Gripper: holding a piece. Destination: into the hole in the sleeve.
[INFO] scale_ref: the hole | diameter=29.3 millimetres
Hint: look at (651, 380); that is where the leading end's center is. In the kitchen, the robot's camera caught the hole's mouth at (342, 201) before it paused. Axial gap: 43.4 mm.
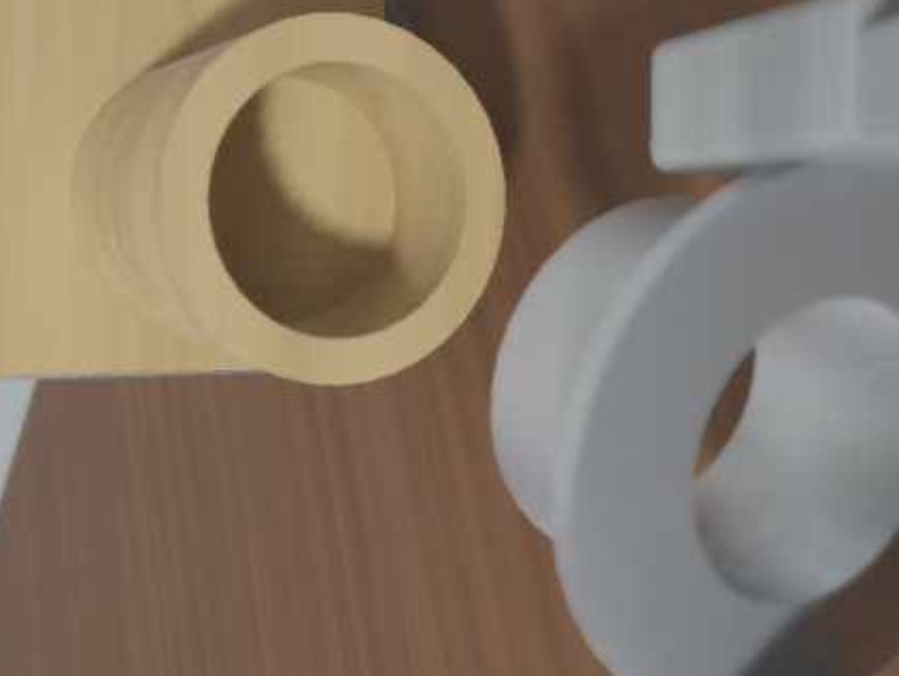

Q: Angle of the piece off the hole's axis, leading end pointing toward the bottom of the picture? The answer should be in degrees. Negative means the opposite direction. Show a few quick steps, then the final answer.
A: Leading end at (651, 380)
10 mm back along its center line: (738, 418)
If it were straight, that would be at (735, 400)
The difference has a component of 18.3 px toward the bottom of the picture
At about 14.04 px/mm, that's 18.3 / 14.04 = 1.3 mm
Its rear end leans asin(1.3 / 10) = 7° that way, so its leading end points toward the top of the picture
Final answer: -7
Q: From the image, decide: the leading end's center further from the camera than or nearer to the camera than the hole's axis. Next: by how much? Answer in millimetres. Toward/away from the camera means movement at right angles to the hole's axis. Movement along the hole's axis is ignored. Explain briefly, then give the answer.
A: Leading end at (651, 380), hole at (342, 201)
Gap along the axis ≈ 43.4 mm
Pushed straight in, it lands at (418, 325)
Its miss has a component of 91.2 px further from the camera
Scale that way ≈ 8.5 px/mm
Offset = 91.2 / 8.5 = 10.7 mm
Final answer: 10.7 mm further
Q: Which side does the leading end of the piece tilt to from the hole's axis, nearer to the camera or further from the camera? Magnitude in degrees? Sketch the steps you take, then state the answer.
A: Leading end at (651, 380)
10 mm back along its center line: (738, 418)
If it were straight, that would be at (735, 400)
The difference has a component of 6.6 px further from the camera
At about 11.09 px/mm, that's 6.6 / 11.09 = 0.6 mm
Its rear end leans asin(0.6 / 10) = 3° that way, so its leading end points nearer to the camera
Final answer: 3° nearer
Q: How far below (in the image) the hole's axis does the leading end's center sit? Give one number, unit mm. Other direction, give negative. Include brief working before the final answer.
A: Leading end at (651, 380), hole at (342, 201)
Gap along the axis ≈ 43.4 mm
Pushed straight in, it lands at (418, 325)
Its miss has a component of 112.1 px toward the bottom of the picture
Scale that way ≈ 9.27 px/mm
Offset = 112.1 / 9.27 = 12.1 mm
Final answer: 12.1
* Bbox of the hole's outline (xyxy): [208, 61, 465, 338]
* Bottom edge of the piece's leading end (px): (610, 554)
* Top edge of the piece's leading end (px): (695, 198)
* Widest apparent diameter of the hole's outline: 278 px
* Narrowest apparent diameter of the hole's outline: 256 px
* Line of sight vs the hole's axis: 21°
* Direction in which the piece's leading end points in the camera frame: [-0.45, -0.24, 0.86]
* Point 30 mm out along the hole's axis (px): (473, 204)
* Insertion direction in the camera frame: [-0.42, -0.10, 0.90]
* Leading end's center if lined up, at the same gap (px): (557, 206)
